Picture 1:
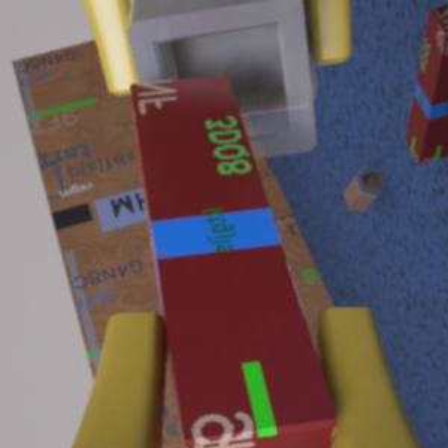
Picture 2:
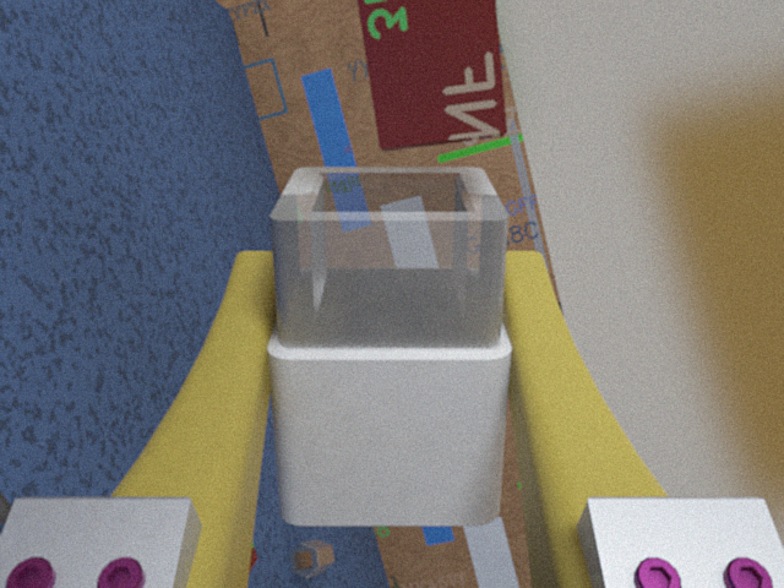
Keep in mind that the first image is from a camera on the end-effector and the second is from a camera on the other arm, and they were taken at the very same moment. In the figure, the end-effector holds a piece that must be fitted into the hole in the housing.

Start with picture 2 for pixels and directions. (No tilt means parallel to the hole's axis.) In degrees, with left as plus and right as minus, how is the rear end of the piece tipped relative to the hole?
+9°

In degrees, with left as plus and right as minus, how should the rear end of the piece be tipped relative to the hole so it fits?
-9°

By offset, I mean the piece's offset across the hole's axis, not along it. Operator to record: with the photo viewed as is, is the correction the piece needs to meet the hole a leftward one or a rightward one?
Leftward

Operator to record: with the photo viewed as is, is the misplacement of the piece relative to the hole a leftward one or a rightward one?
Rightward
